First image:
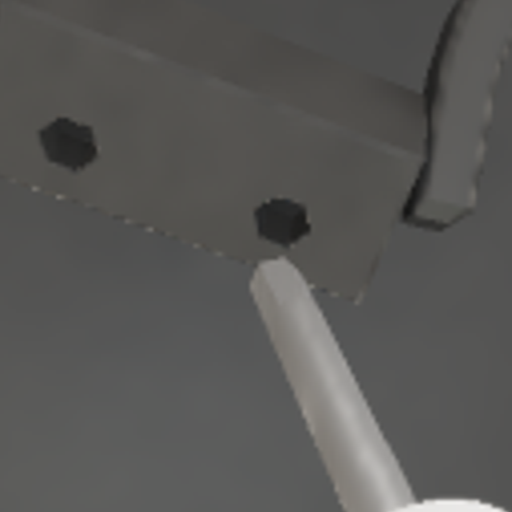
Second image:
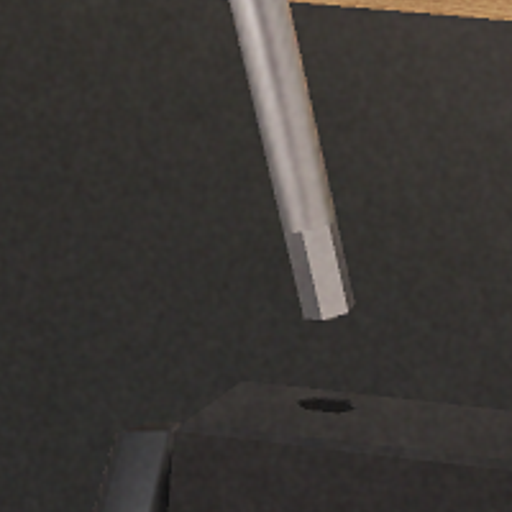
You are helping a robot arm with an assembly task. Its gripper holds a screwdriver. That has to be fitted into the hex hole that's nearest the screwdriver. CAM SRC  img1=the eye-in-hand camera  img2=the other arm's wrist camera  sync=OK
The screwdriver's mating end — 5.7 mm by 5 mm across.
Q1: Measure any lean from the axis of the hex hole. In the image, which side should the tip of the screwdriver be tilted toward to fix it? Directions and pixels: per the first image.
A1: Right

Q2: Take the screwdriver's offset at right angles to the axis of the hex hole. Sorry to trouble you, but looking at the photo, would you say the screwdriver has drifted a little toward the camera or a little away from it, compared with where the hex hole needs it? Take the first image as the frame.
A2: away

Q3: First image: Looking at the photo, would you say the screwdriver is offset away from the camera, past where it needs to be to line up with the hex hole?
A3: Yes

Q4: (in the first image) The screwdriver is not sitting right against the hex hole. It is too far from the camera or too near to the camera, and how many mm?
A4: Too far from the camera, by 1.5 mm.

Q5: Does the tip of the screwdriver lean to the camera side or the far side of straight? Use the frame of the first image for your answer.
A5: It leans to the far side, by 8.9°.

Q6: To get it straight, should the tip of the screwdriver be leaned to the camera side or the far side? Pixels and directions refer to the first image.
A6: Lean it 8.9° to the camera side.
